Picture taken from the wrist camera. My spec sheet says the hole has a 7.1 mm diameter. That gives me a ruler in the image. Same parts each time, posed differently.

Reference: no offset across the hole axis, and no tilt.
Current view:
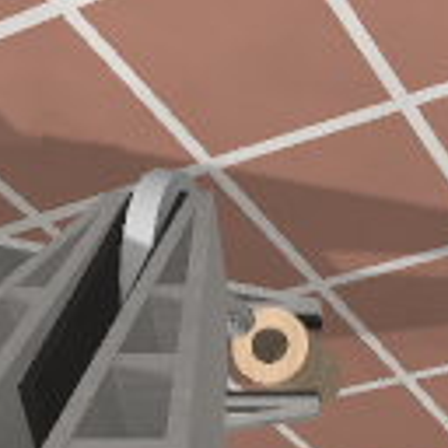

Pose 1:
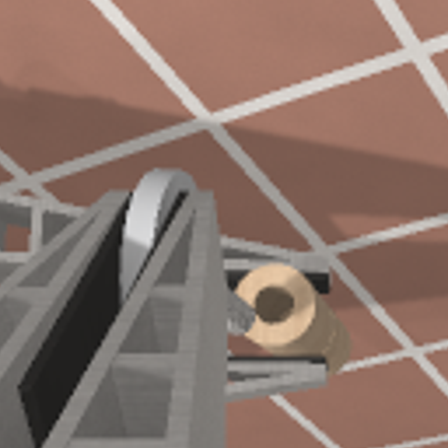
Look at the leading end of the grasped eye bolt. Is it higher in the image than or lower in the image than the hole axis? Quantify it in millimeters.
3.9 mm lower
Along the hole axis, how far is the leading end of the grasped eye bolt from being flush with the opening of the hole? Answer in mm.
Unclear from nearly end-on: probably 0 to 20 mm. A side view would help.

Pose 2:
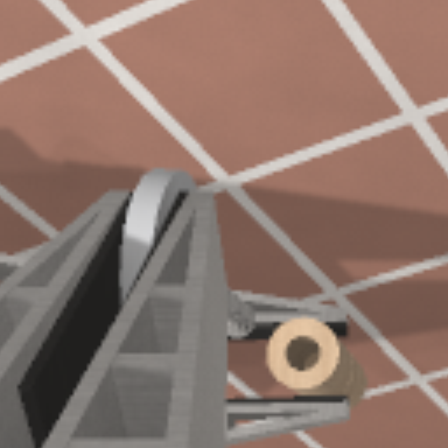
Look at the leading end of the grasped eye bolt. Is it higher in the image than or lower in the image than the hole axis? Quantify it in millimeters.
0.1 mm lower
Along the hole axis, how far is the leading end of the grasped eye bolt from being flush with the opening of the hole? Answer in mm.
Unclear from nearly end-on: probably 27 to 50 mm. A side view would help.
